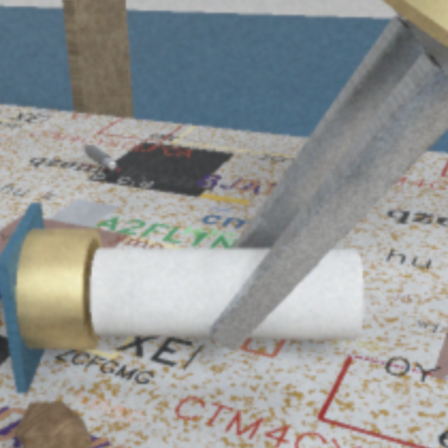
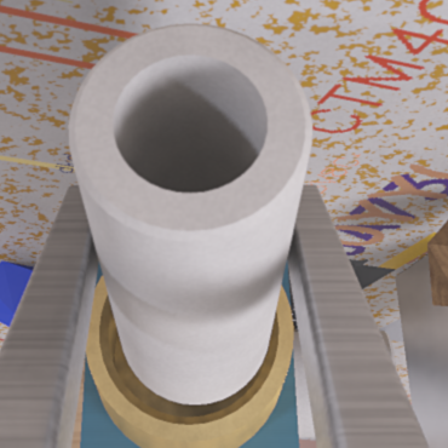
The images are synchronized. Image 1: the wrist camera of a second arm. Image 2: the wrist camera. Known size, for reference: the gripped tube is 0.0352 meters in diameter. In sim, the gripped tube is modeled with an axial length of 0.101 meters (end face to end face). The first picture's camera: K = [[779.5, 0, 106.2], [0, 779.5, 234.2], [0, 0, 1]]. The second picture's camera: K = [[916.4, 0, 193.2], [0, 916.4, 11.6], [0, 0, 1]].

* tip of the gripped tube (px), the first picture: (98, 291)
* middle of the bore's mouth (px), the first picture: (94, 289)
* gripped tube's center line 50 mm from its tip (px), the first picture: (222, 293)
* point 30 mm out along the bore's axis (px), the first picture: (167, 290)
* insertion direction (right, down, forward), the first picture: [-0.98, 0.00, 0.18]
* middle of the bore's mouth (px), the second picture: (189, 328)
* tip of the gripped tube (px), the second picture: (195, 324)
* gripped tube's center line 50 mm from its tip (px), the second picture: (193, 248)
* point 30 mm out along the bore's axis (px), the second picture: (188, 287)
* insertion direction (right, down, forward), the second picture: [0.00, 0.57, 0.82]
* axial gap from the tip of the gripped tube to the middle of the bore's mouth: 2.0 mm
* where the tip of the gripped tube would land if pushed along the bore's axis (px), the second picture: (195, 327)
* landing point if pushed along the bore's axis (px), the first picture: (93, 291)
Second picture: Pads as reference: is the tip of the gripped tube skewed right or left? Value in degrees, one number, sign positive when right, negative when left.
0
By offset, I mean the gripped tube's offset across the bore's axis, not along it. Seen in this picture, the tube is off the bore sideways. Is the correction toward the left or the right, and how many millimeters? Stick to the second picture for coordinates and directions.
Toward the left, 1.4 mm
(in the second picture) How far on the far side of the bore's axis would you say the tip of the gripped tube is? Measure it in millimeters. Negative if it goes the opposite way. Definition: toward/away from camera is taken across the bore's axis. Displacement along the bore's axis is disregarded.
0.2
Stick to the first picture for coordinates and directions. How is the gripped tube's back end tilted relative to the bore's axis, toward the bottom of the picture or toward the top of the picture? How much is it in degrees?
0°
